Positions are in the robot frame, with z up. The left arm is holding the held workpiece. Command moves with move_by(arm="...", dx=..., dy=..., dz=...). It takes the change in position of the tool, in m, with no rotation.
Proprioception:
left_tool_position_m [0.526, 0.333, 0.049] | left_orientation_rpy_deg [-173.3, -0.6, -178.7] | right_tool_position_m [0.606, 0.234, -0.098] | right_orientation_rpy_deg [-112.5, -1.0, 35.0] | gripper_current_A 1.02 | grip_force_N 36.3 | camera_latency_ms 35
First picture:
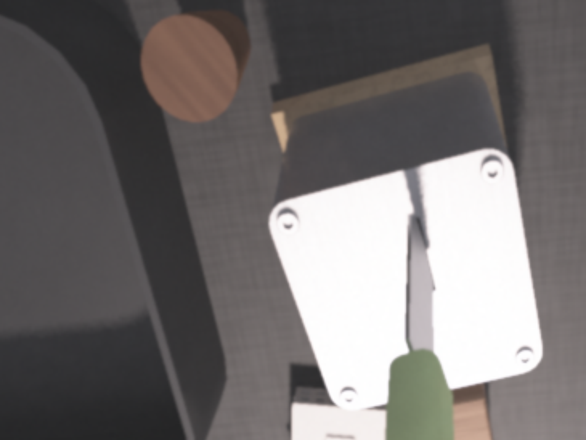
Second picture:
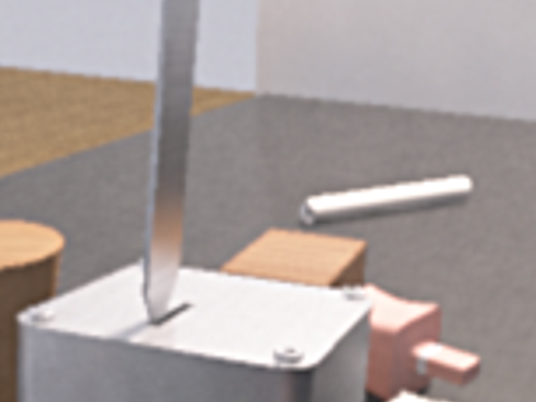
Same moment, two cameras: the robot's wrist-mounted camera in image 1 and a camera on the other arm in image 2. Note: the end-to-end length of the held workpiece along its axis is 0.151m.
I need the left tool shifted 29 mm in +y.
move_by(arm="left", dx=0.000, dy=0.029, dz=0.000)

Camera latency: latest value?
35 ms
